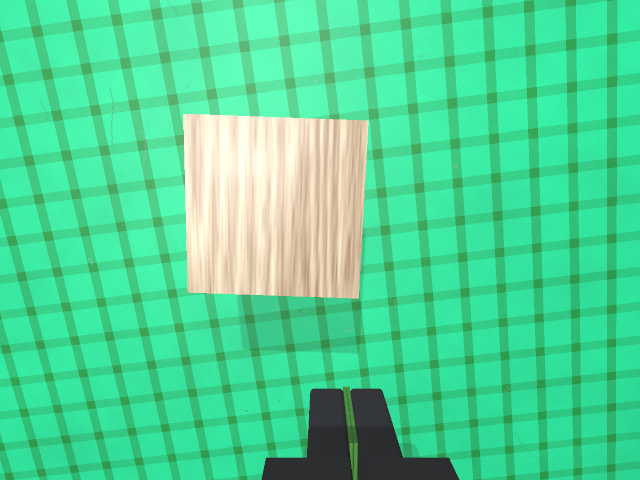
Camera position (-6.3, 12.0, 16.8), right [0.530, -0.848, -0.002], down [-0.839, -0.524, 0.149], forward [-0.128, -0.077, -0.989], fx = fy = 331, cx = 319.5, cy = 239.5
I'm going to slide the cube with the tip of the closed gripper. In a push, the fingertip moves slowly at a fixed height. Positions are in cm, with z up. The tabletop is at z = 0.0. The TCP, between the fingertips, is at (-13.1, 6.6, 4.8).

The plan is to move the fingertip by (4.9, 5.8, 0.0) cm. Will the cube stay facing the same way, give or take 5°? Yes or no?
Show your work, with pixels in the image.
The push goes from (346, 409) to (285, 230).
In the image, it goes mostly up.
The center of mass is at (284, 205). Projected to the push's height, it's at (278, 208).
The push's line passes through the center of mass.
Pushing up, through the center of mass, slides it with almost no turn.
Answer: Yes
